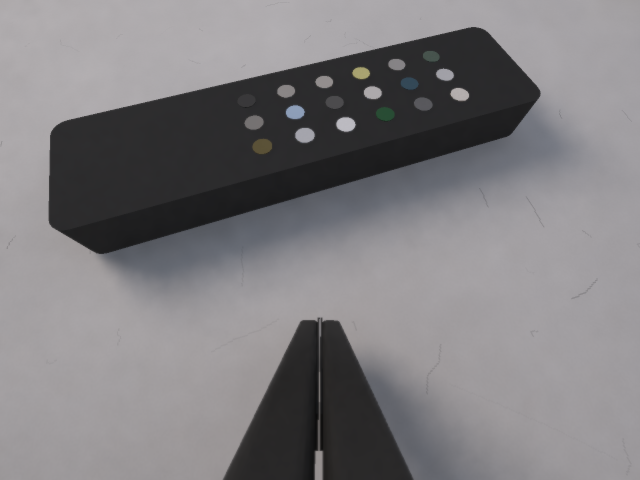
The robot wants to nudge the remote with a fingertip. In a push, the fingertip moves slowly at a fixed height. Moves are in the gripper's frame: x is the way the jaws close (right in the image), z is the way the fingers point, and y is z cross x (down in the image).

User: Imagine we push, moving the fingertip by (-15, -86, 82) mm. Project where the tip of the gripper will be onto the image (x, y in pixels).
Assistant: (289, 68)

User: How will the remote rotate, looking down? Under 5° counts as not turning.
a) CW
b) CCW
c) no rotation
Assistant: a
